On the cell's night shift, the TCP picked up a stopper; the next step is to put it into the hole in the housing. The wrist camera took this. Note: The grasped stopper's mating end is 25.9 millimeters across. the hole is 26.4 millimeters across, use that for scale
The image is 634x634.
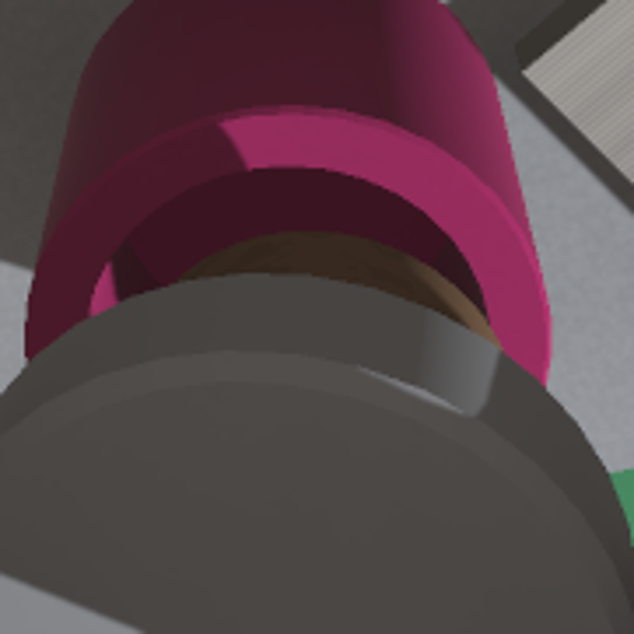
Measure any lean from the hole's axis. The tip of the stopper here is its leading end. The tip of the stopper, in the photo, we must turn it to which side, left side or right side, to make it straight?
left
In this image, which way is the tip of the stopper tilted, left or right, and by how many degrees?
Right, 7.1 degrees
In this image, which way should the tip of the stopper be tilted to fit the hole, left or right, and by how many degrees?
Left, 7.1 degrees
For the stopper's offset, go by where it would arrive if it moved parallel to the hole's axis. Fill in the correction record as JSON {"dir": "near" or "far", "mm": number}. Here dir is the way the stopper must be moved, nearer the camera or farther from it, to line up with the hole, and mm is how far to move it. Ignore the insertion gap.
{"dir": "far", "mm": 2.0}
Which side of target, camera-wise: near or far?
Near.
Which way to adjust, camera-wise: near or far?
Far.
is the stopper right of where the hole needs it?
yes
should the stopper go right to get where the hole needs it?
no
